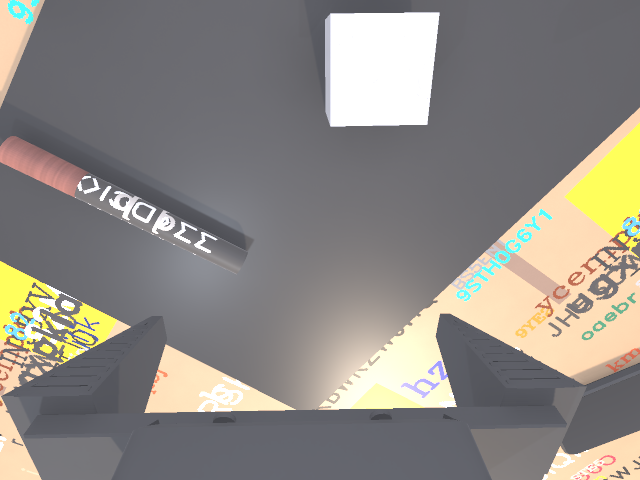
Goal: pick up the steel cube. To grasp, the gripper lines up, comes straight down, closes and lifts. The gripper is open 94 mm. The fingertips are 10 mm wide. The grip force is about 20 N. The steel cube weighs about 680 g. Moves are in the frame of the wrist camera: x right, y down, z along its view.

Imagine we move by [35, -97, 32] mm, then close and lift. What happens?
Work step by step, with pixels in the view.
Open fingertips: [277, 81] and [495, 85]
Their height above the table: 47 mm
Way in: clear.
Between the pads: nothing. They close 3 mm short of it.
Answer: The fingers miss it, and close on air.

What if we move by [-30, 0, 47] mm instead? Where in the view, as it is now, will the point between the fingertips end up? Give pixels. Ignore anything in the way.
[244, 304]

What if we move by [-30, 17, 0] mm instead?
[215, 376]

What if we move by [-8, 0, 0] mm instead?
[279, 324]

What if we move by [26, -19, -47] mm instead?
[409, 288]

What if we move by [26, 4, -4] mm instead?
[381, 339]

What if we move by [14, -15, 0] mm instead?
[344, 282]

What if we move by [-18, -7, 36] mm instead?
[266, 291]

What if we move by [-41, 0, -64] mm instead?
[62, 405]
